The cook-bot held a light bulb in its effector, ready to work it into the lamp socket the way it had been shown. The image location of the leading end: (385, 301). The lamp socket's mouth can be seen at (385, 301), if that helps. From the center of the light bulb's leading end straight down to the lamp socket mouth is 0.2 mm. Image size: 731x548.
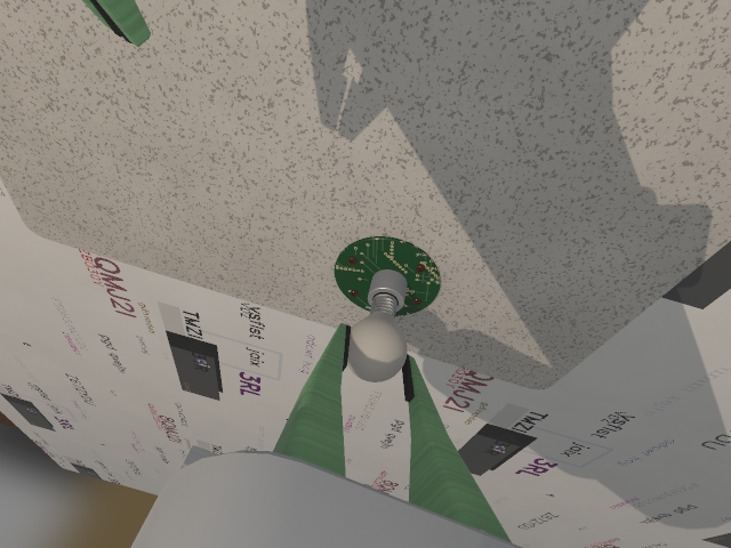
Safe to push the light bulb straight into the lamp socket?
Yes. It's lined up and straight, so guide it straight in.
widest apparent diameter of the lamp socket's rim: 26 px
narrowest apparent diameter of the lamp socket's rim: 18 px
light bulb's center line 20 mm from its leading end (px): (379, 329)
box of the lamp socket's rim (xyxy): [372, 292, 398, 310]
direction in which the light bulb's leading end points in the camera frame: [0.19, -0.68, 0.71]
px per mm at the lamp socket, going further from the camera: 1.2
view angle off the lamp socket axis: 48°
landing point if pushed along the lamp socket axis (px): (385, 301)
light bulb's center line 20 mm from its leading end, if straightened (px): (379, 329)
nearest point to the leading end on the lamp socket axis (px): (385, 301)
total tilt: 0°
